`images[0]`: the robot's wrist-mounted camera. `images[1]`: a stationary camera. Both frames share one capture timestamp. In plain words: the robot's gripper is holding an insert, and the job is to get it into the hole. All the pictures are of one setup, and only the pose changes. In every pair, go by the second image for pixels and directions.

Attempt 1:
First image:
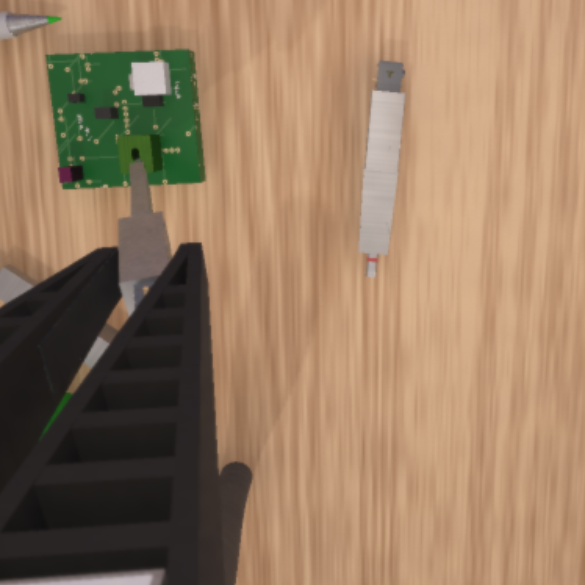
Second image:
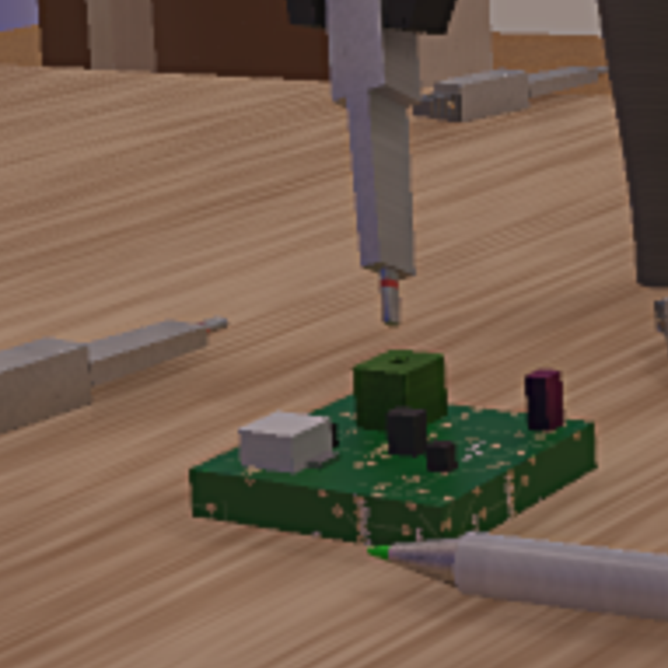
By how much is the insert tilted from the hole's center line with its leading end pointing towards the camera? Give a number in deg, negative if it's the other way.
31

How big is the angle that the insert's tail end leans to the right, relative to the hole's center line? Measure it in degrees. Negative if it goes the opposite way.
0

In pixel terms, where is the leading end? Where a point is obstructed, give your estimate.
(391, 323)

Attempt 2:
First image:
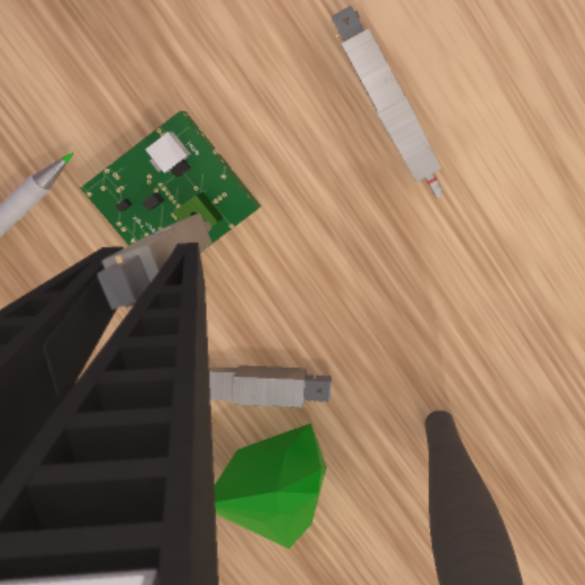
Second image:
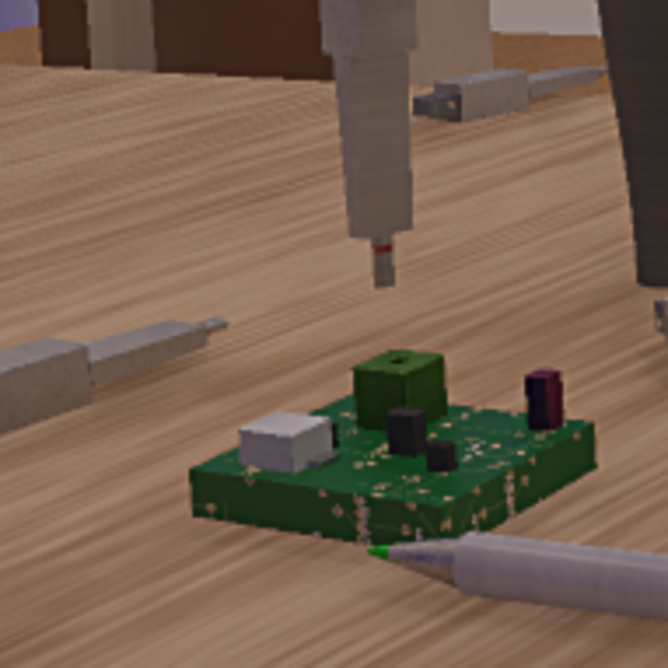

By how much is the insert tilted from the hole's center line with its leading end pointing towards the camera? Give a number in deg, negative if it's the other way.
0

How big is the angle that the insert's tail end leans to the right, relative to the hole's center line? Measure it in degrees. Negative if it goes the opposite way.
0

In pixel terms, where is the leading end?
(384, 286)

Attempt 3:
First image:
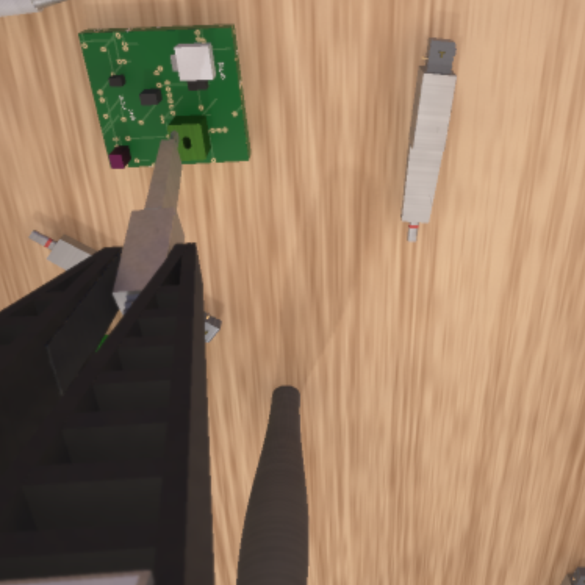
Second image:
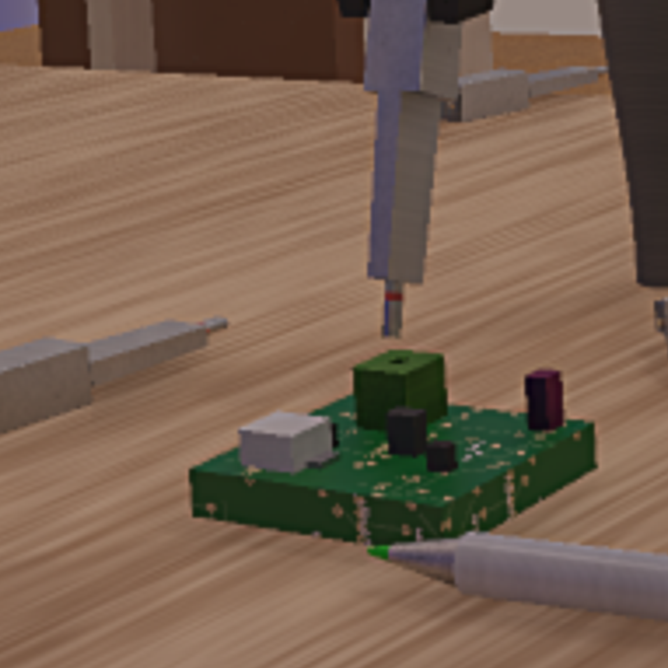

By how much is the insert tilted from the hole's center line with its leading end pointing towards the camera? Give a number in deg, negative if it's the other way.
16

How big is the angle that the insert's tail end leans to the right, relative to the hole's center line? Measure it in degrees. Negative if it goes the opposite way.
8

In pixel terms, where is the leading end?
(390, 337)

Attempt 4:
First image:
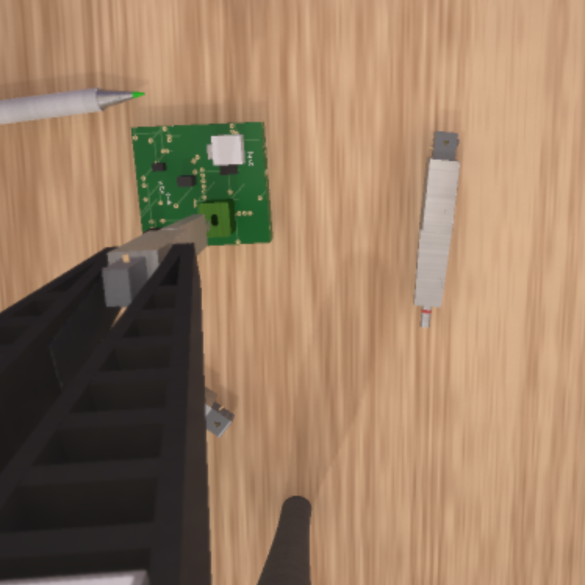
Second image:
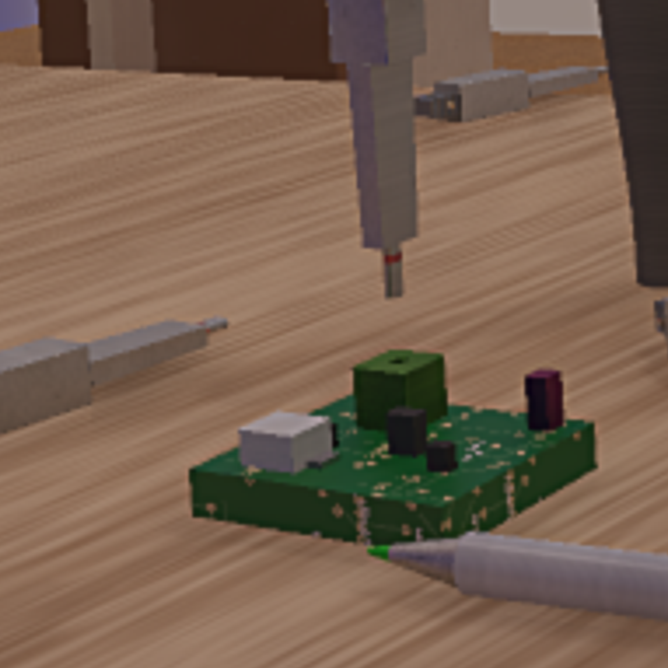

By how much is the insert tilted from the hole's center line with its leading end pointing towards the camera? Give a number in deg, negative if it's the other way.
0

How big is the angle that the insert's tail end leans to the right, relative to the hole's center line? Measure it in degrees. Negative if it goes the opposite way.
0

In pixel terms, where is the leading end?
(394, 296)
